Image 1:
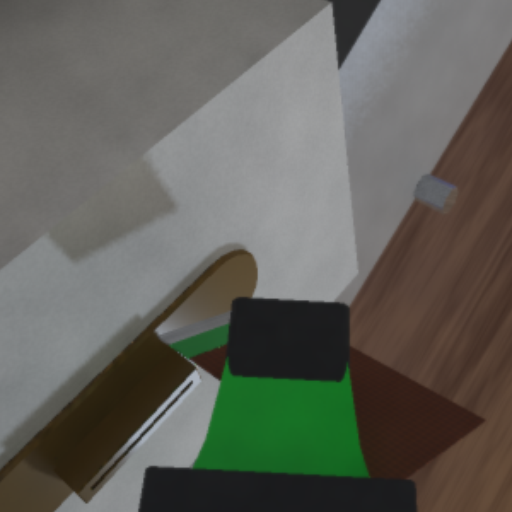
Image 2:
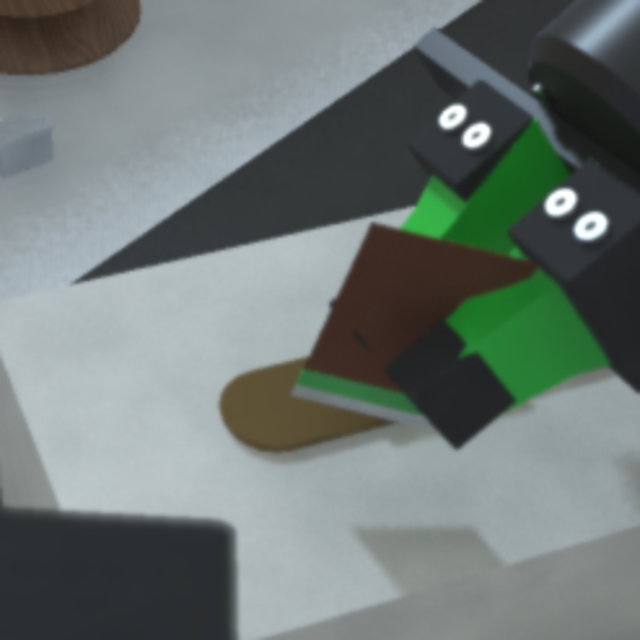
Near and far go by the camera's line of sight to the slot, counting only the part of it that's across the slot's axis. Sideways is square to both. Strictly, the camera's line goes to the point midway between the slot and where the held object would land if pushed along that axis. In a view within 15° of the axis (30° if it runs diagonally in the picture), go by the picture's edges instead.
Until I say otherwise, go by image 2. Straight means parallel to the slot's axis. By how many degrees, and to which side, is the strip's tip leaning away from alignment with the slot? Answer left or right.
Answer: 9 degrees, left

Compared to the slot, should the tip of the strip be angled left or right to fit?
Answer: Right.

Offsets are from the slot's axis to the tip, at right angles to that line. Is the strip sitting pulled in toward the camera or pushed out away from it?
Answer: Pulled in toward the camera, 27.7 mm.

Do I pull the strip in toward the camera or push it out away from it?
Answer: Push it out away from the camera, 27.7 mm.

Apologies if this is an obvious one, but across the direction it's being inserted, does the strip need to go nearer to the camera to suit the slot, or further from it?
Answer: further

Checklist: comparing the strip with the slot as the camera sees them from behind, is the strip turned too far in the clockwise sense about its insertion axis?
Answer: Yes

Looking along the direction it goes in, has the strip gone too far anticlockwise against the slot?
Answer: No

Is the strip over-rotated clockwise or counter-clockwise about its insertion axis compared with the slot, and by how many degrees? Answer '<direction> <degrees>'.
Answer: clockwise 31

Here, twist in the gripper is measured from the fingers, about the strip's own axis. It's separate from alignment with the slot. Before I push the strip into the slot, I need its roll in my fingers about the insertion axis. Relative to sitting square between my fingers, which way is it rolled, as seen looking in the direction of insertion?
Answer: Clockwise

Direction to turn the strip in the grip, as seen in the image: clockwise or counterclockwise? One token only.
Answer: counterclockwise

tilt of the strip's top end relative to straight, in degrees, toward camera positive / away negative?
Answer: +9°

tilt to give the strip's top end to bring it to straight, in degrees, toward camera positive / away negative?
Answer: -9°

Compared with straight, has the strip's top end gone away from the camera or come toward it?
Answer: Toward

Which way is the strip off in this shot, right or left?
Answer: It's off to the left.

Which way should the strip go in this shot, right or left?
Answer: It should go right.

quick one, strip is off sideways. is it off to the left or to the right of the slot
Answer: to the left
